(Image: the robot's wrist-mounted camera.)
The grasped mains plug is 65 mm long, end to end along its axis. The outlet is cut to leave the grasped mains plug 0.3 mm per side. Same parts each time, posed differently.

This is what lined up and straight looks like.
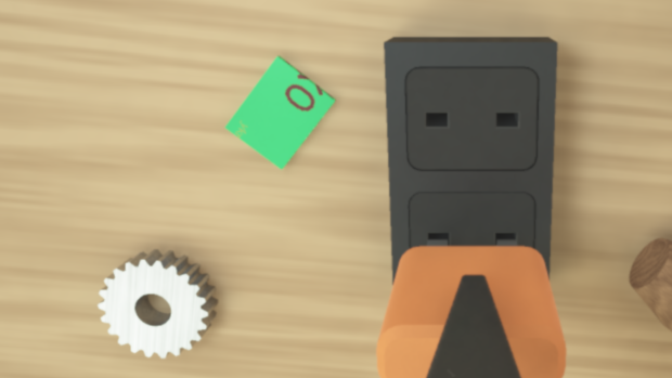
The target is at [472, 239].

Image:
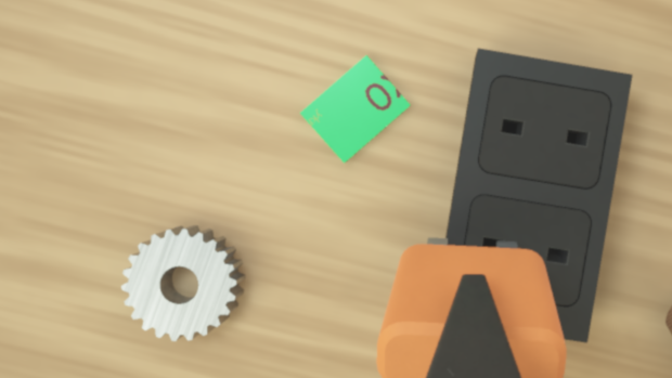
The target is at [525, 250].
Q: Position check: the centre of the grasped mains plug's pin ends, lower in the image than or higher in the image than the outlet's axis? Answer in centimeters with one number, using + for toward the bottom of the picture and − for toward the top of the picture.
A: -0.33
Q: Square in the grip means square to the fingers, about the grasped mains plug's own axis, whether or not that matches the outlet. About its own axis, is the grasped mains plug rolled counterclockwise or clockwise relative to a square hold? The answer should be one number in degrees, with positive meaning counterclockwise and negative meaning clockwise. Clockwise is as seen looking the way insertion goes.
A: -3
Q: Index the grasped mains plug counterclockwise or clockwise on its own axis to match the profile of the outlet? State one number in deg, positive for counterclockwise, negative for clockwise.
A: -7
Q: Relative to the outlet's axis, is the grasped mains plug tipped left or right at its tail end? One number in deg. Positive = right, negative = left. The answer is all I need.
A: -2
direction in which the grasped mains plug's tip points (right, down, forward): [0.00, -0.25, 0.97]

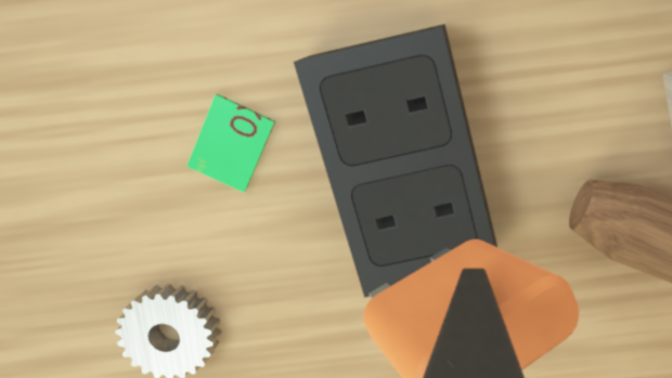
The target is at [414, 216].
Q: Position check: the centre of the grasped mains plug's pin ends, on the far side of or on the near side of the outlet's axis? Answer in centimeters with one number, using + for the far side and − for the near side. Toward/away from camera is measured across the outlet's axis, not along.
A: 0.65
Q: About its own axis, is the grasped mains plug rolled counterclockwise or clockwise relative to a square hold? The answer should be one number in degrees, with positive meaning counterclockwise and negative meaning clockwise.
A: 20
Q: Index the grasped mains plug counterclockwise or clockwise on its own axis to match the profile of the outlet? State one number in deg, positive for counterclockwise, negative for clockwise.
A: -9
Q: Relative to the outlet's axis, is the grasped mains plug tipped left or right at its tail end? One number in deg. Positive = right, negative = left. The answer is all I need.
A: 21
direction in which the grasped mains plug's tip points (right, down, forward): [-0.42, -0.06, 0.91]

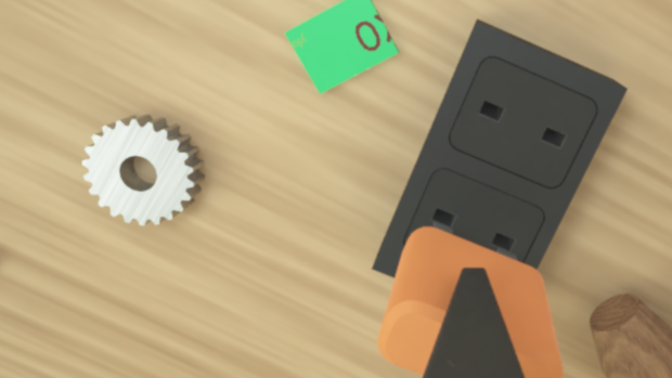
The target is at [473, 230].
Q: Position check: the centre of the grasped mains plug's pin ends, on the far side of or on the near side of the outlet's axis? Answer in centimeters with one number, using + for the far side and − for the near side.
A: 0.00
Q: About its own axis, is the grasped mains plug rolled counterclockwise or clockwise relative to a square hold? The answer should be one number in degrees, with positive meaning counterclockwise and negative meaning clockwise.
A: -23
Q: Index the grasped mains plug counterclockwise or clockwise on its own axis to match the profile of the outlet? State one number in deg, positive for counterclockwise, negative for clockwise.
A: 0
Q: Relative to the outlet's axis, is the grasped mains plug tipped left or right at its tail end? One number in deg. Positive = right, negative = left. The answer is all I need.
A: 0
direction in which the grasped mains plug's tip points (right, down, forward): [0.01, -0.26, 0.97]

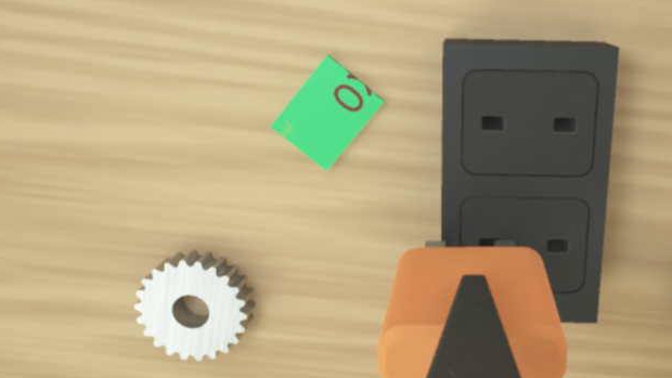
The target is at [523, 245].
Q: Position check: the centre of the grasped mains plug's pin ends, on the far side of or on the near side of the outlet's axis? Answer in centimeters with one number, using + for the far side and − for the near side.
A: -0.22
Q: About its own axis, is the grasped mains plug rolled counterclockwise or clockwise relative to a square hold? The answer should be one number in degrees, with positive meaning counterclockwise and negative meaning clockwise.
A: 0
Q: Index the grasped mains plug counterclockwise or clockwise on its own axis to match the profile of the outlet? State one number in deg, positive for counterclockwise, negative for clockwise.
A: -1
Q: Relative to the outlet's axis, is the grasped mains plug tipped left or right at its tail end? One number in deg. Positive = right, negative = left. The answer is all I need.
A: 0
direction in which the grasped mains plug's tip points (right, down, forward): [-0.01, -0.25, 0.97]

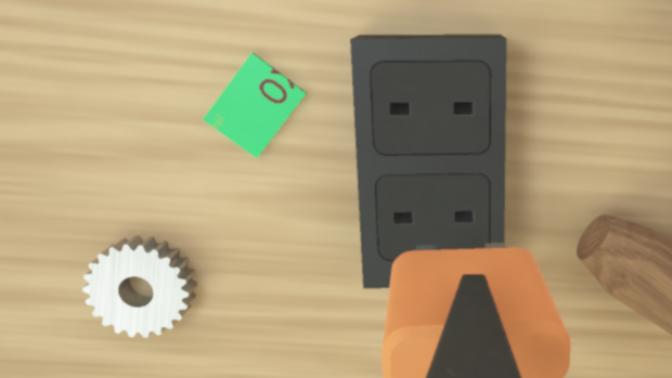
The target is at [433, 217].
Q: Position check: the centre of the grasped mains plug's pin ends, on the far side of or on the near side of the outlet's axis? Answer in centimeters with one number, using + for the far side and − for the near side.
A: 0.11
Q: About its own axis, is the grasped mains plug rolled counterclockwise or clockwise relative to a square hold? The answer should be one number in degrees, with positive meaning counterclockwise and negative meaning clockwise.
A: 0
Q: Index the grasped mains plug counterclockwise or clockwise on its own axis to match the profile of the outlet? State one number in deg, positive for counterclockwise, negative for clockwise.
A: 0
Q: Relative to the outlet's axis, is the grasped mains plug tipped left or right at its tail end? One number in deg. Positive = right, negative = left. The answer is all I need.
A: 2
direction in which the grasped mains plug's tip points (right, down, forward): [-0.08, -0.23, 0.97]

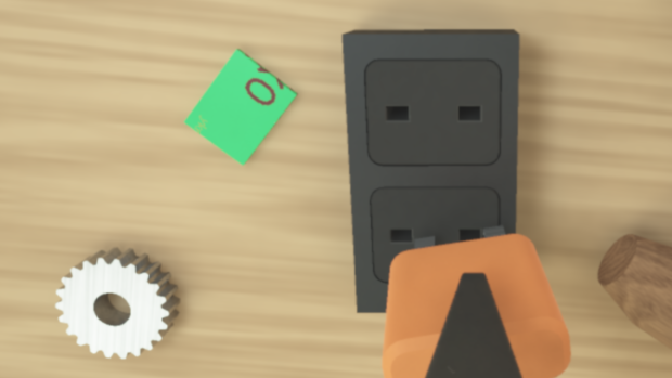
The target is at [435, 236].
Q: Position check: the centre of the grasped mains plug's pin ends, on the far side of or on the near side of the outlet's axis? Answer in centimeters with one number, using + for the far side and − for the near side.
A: -0.07
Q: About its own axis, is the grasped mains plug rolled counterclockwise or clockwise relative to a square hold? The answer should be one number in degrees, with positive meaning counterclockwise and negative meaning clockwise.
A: 8
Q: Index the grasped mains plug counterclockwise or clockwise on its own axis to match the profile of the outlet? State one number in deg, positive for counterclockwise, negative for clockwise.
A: -8
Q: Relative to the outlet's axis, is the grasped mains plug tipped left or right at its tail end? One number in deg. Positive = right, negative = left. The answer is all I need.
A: 5
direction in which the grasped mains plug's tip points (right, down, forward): [-0.09, -0.30, 0.95]

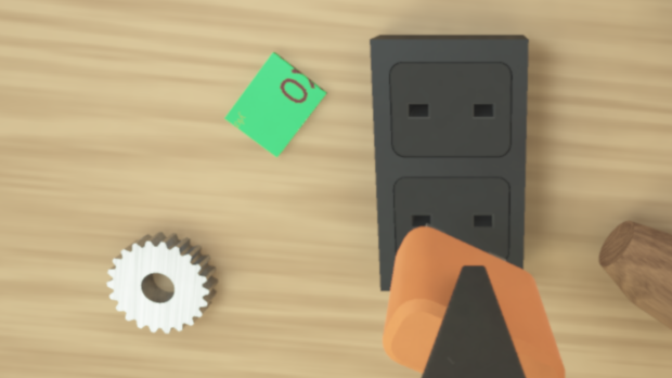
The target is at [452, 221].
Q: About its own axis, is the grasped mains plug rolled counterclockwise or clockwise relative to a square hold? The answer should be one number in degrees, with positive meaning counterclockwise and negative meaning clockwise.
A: -27
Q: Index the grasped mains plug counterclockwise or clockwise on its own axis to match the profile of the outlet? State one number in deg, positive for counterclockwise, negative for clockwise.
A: 27
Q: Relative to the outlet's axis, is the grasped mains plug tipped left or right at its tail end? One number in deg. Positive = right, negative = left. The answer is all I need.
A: 3
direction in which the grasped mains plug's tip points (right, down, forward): [-0.06, -0.25, 0.97]
